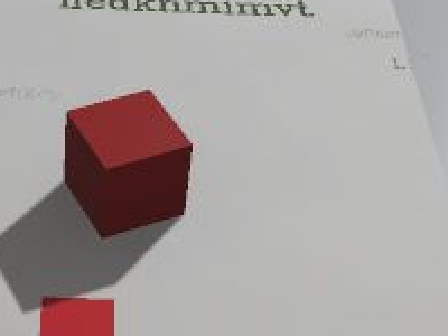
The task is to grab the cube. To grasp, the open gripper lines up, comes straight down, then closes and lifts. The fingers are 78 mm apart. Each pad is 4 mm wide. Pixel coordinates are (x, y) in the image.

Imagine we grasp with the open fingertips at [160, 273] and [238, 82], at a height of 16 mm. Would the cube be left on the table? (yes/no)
yes
